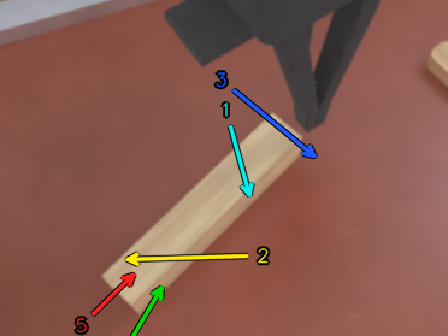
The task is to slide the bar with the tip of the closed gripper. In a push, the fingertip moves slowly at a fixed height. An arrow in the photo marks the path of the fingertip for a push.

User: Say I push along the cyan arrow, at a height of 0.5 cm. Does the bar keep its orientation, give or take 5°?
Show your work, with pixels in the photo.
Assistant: The push goes from [230, 126] to [249, 194].
In the photo, it goes mostly down.
The center of mass is at [208, 211].
The push's line passes right of the center of mass.
Pushing down, right of the center of mass, turns it clockwise.
Answer: No.
